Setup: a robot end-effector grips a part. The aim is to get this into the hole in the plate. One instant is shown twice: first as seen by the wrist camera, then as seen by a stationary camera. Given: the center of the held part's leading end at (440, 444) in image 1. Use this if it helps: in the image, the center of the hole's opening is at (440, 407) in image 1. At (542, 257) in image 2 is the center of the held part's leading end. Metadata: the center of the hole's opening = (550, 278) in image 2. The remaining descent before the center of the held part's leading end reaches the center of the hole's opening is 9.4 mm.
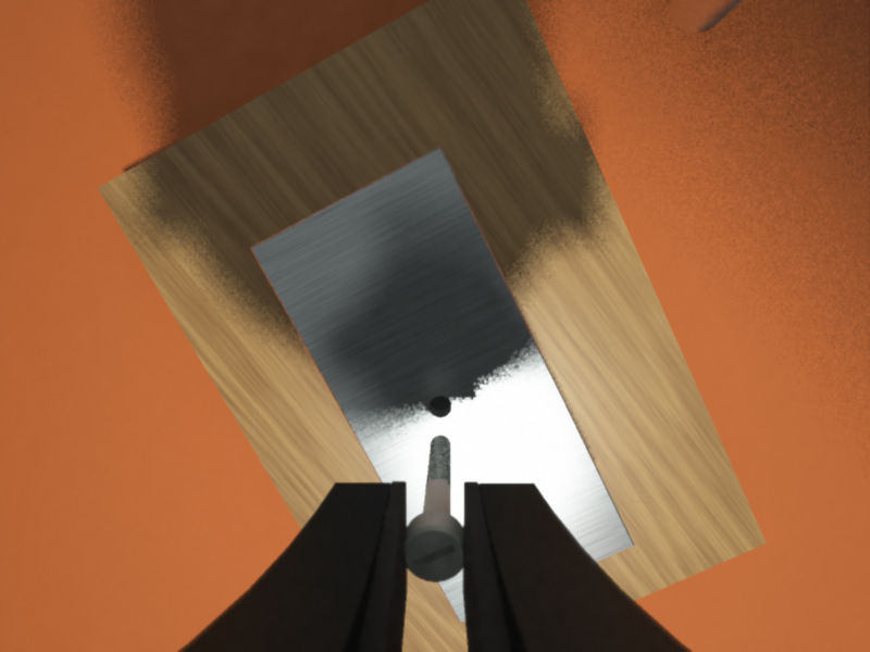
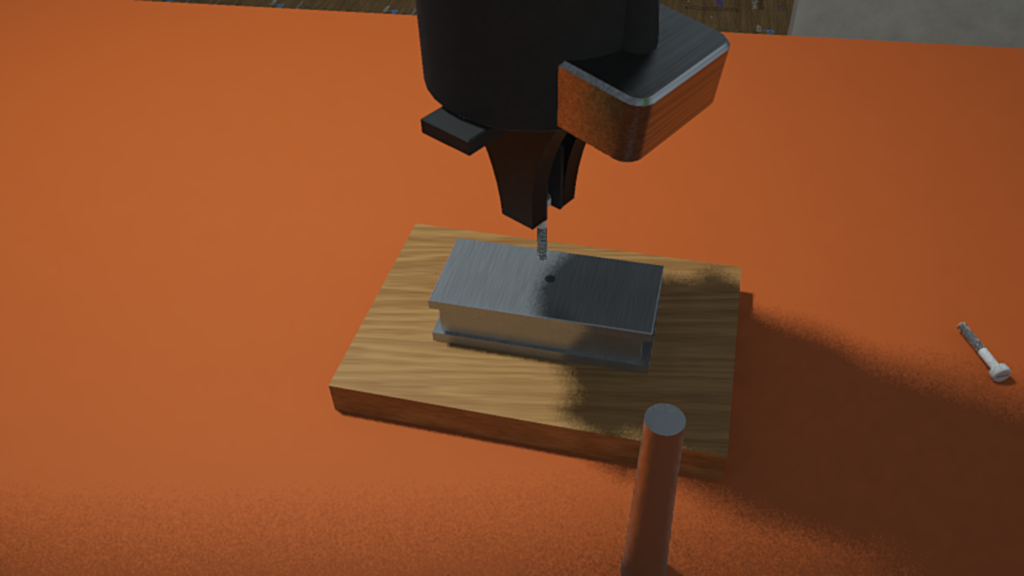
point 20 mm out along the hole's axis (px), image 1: (440, 448)
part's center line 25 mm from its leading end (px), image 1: (435, 530)
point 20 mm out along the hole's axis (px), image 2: (549, 241)
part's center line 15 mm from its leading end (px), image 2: (541, 227)
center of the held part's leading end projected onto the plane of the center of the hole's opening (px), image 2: (542, 275)
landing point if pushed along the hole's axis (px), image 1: (440, 425)
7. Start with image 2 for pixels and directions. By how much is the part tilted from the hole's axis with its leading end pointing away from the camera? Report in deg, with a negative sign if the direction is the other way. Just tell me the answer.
-3
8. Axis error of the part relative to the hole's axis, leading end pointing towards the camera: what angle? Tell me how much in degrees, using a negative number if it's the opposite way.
3
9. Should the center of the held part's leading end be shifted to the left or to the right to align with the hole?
right
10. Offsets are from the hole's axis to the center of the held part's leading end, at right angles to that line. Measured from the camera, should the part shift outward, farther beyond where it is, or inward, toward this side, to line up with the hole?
Inward
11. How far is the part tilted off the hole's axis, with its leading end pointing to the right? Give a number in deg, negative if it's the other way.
1
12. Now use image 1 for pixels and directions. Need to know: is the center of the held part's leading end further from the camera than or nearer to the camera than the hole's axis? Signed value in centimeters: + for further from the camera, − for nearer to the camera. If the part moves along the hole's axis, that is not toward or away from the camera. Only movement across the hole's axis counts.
0.38
